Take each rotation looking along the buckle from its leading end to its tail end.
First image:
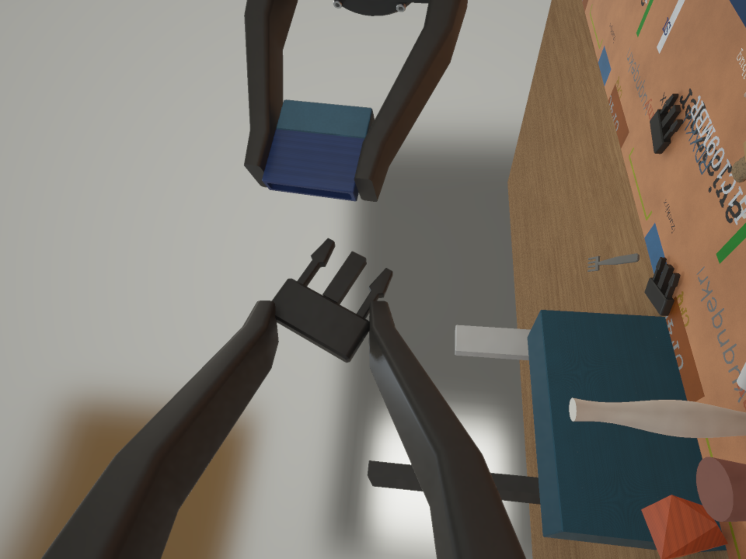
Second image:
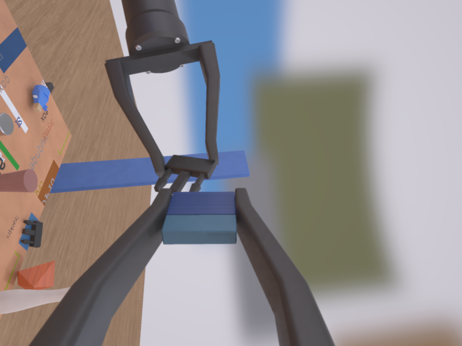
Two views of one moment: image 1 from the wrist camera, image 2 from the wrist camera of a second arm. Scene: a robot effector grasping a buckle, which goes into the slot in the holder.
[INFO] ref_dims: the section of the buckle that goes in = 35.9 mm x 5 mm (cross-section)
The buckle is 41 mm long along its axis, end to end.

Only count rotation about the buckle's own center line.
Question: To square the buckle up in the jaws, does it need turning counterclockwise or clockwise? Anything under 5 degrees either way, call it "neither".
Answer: neither
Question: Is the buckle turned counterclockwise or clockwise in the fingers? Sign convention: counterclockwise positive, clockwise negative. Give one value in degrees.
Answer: -4
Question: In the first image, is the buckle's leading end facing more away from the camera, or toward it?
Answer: Away
